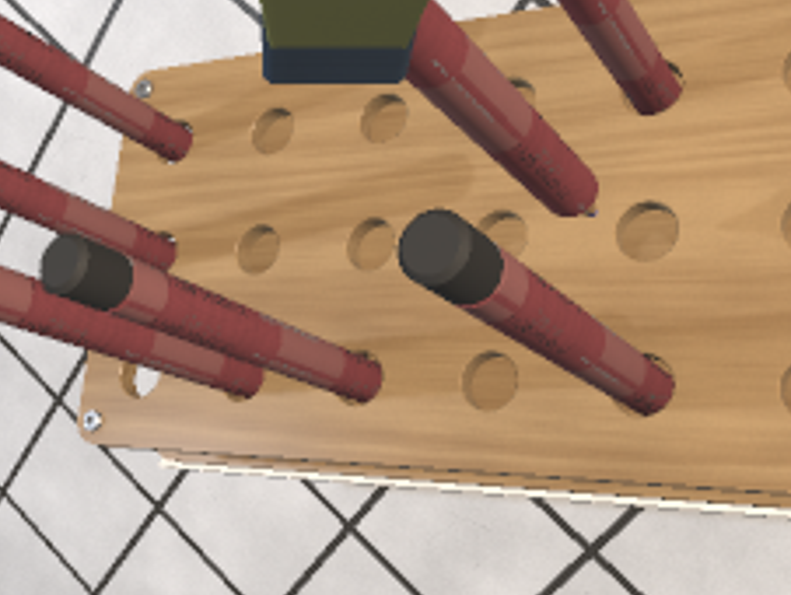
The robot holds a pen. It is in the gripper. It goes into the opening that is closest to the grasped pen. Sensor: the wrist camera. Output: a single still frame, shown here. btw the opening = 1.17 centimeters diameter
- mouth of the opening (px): [645, 230]
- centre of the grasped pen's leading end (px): [593, 214]
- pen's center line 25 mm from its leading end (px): [546, 167]
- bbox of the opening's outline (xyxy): [614, 201, 677, 260]
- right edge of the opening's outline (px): [677, 225]
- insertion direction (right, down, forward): [0.53, 0.27, 0.81]
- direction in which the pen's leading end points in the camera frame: [0.53, 0.27, 0.81]
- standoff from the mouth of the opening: 18.4 mm
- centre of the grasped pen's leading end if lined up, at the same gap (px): [618, 200]
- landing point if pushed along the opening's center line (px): [622, 243]

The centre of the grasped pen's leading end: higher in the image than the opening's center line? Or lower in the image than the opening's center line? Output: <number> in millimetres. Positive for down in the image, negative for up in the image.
+1.6
